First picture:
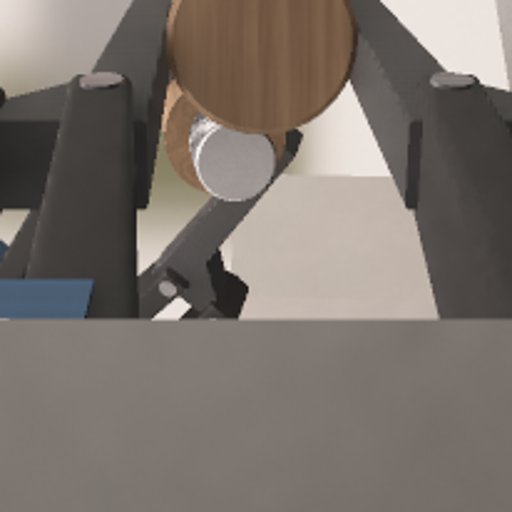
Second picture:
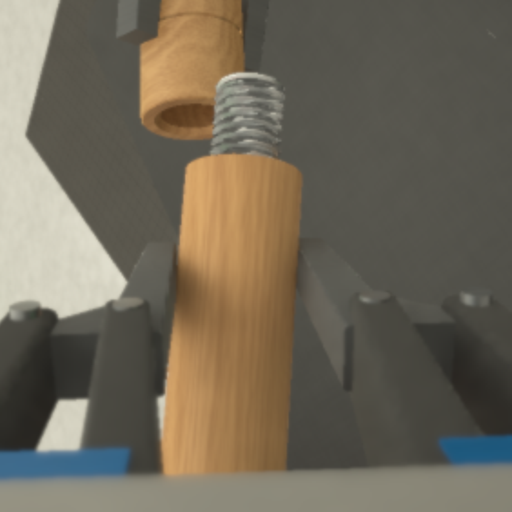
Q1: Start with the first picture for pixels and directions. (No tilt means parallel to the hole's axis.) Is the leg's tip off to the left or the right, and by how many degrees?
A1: The right, 5.1°
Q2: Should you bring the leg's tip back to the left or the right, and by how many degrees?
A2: The left, 5.1°
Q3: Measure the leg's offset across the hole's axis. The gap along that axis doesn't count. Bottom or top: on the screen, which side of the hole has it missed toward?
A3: bottom
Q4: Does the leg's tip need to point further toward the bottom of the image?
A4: No
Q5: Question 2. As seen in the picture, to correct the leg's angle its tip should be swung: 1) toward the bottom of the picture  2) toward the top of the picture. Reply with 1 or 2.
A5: 2
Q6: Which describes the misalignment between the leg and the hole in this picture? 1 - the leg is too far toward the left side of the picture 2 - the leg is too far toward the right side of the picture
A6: 1
